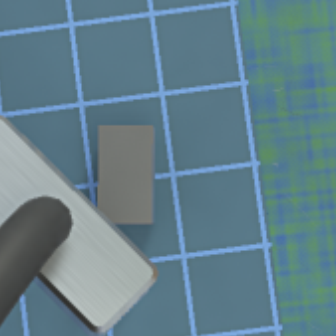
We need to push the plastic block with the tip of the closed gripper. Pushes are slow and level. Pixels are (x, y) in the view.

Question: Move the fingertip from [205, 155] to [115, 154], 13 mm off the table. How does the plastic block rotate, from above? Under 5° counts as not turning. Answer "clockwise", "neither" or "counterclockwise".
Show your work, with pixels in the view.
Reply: In the view, it goes mostly left.
The center of mass is at [127, 175].
The push's line passes above the center of mass.
Pushing left, above the center of mass, turns it counterclockwise.
Answer: counterclockwise
